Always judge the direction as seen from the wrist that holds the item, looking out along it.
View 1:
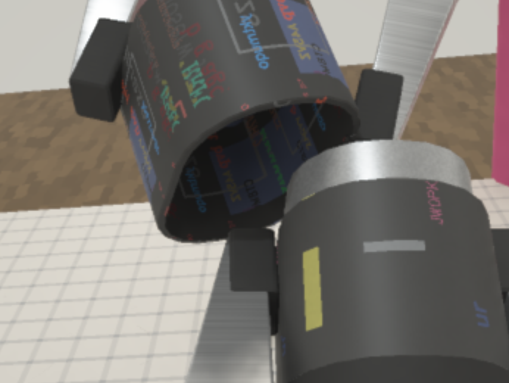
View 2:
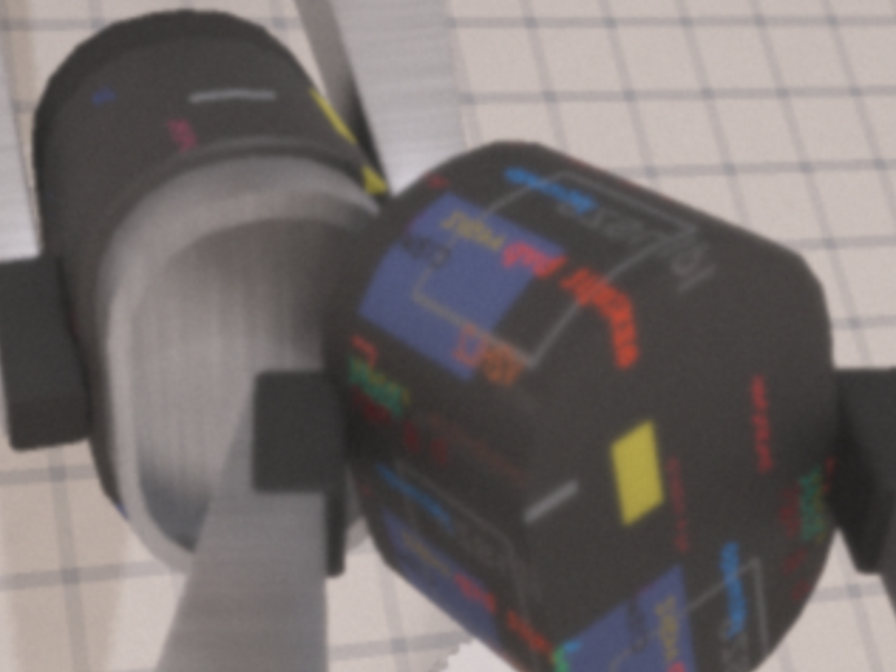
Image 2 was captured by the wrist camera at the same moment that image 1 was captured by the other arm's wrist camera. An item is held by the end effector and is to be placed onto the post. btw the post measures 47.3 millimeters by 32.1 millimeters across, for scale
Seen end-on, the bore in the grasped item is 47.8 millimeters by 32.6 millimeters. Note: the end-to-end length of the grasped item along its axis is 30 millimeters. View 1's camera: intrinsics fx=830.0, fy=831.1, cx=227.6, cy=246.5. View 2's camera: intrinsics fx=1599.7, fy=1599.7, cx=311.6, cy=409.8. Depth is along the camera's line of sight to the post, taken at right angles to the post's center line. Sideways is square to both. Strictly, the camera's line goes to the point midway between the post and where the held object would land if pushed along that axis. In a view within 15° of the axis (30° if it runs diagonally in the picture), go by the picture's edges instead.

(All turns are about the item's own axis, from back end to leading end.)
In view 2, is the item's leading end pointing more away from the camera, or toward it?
Away

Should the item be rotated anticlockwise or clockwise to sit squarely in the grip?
Clockwise

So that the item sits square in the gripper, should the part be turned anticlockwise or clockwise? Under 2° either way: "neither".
Clockwise
